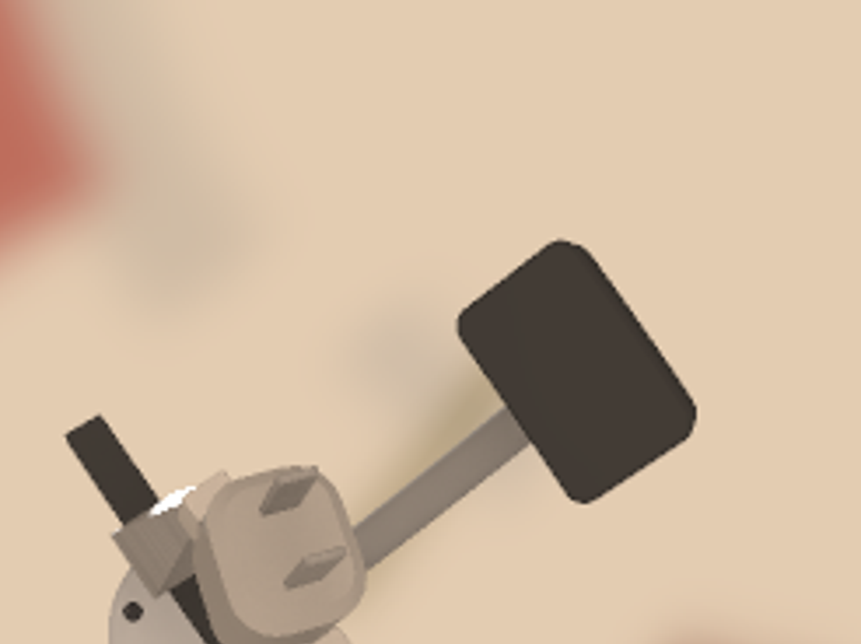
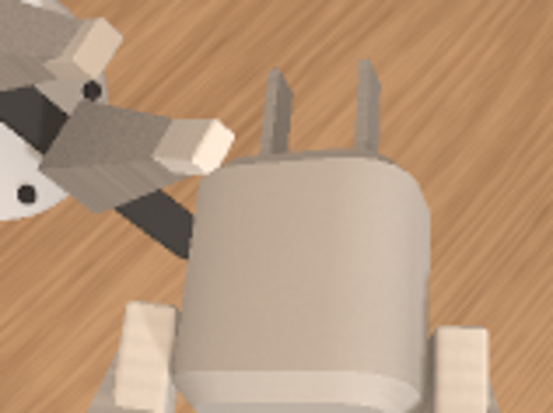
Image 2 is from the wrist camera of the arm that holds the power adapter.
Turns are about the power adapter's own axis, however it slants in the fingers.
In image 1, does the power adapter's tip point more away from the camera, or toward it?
Toward
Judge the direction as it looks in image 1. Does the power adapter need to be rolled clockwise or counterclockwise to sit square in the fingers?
Counterclockwise
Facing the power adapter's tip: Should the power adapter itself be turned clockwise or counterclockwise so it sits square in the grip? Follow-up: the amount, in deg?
18° counterclockwise
